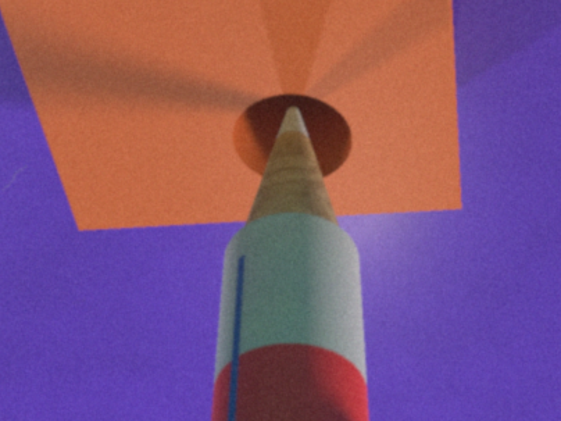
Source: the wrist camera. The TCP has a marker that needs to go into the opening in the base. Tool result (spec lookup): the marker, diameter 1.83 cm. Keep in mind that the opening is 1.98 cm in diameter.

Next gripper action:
Swing the marker's rear end 2.3 degrees to the left and 2.2 degrees further from the camera, pivoting on its leading end. Shift the marker 6 mm further from the camera. Then slide it straight in.
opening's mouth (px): (292, 140)
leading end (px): (293, 111)
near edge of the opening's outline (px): (295, 94)
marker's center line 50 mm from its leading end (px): (290, 368)
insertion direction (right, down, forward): [0.04, -0.59, 0.80]
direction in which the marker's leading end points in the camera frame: [0.00, -0.57, 0.82]

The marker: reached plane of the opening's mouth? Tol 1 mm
yes
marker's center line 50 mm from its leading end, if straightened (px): (273, 377)
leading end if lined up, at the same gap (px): (292, 140)
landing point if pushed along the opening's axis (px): (293, 110)
